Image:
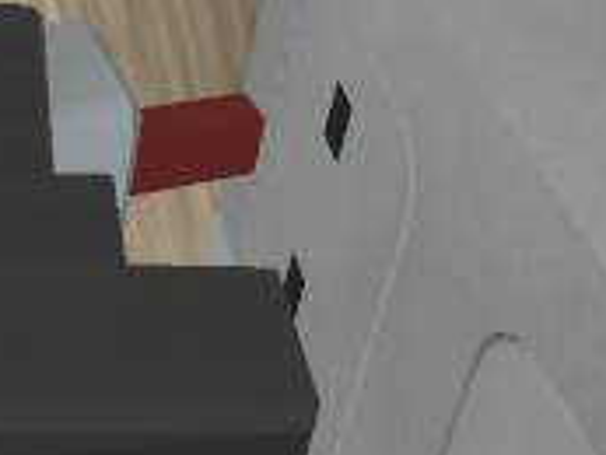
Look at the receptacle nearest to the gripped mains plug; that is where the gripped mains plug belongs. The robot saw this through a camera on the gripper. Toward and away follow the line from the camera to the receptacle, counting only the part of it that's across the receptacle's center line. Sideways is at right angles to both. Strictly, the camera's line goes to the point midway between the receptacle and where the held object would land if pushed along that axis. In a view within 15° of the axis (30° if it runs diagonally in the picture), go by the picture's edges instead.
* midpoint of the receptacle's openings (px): x=314, y=209
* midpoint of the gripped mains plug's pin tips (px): x=234, y=221
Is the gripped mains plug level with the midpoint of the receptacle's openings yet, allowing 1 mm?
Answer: no
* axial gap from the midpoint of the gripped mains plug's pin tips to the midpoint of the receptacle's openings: 8.9 mm
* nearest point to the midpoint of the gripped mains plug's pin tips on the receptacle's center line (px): x=229, y=205
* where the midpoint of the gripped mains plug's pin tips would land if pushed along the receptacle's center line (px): x=320, y=225
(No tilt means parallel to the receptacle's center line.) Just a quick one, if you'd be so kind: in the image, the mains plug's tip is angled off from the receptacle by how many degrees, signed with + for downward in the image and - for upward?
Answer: -12°
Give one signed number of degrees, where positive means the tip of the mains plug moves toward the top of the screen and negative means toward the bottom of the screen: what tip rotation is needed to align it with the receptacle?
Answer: -12
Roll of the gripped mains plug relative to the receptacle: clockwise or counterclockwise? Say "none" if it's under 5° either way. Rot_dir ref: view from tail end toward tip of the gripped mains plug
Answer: none
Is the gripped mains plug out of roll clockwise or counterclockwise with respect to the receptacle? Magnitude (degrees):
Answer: 0°
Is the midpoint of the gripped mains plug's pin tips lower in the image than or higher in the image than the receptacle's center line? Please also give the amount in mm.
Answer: 1.5 mm lower
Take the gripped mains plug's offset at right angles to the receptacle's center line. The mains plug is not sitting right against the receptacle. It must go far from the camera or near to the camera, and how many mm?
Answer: Far from the camera, by 1.6 mm.
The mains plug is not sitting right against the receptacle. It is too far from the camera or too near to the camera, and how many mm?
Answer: Too near to the camera, by 1.6 mm.
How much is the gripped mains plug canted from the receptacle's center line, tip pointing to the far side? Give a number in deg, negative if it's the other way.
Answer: 11
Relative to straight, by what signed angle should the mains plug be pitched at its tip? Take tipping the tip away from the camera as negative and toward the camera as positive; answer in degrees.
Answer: +11°
